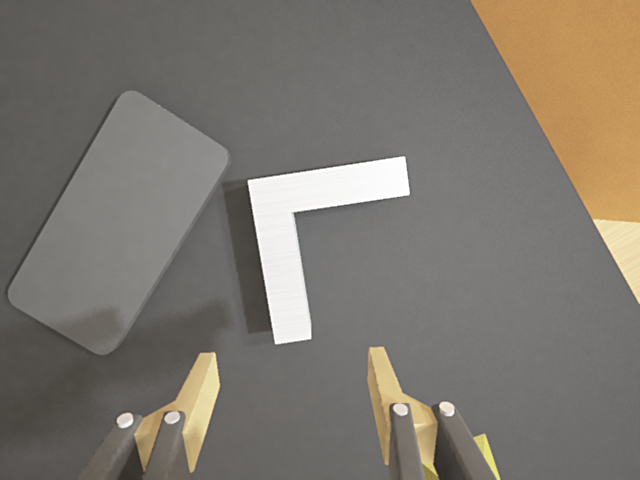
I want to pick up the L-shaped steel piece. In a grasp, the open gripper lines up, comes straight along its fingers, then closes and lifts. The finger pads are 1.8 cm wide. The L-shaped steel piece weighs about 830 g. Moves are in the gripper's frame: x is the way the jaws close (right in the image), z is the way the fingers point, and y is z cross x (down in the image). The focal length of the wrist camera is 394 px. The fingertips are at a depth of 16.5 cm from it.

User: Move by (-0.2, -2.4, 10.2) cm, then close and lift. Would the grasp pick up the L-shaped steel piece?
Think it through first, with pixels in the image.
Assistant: Open fingertips: (244, 232) and (343, 229)
Their height above the table: 1.5 cm
Way in: clear.
The fingers overlap it by 1.4 cm from their tips.
Width at the pads: 2.3 cm
Once gripped, the pads press on it head-on.
Weight: about 830 g
Center of mass: (307, 228)
The pads can hold that.
Answer: Yes

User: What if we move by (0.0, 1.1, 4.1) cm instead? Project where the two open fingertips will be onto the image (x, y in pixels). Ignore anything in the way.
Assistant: (236, 336) and (356, 332)

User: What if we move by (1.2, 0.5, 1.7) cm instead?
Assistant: (253, 353) and (389, 348)

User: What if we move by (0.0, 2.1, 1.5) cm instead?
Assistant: (229, 383) and (362, 379)

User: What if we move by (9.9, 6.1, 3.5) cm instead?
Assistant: (421, 411) and (532, 407)

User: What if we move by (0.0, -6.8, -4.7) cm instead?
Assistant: (144, 271) and (400, 264)

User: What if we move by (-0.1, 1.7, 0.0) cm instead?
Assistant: (220, 401) and (365, 396)

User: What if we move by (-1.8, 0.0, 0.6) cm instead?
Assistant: (178, 361) and (324, 356)

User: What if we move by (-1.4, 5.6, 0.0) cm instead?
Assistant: (200, 468) and (335, 463)
